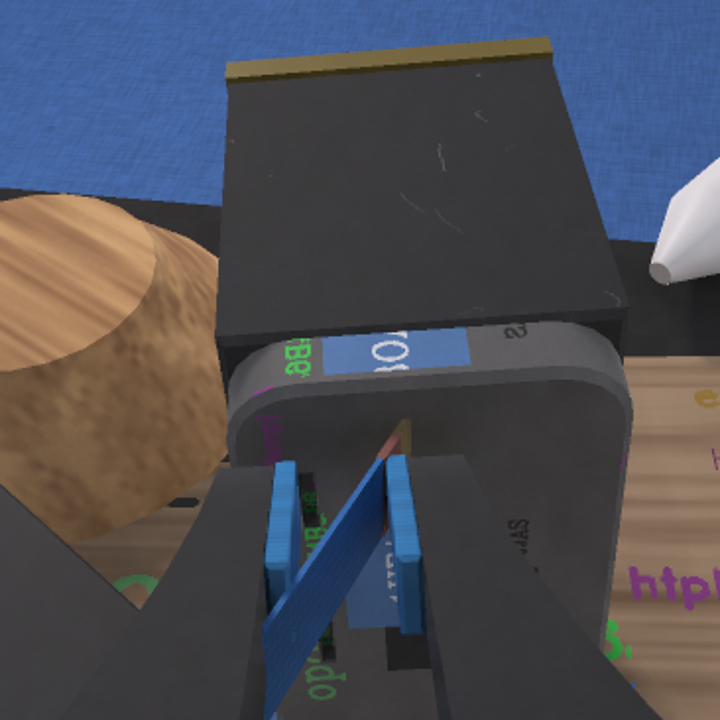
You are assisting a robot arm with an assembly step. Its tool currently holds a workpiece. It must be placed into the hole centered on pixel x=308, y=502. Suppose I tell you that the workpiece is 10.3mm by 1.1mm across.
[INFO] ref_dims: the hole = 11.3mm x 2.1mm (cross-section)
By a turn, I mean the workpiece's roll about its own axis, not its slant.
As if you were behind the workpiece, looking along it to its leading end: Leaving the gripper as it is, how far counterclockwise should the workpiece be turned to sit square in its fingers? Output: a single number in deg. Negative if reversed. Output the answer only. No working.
4
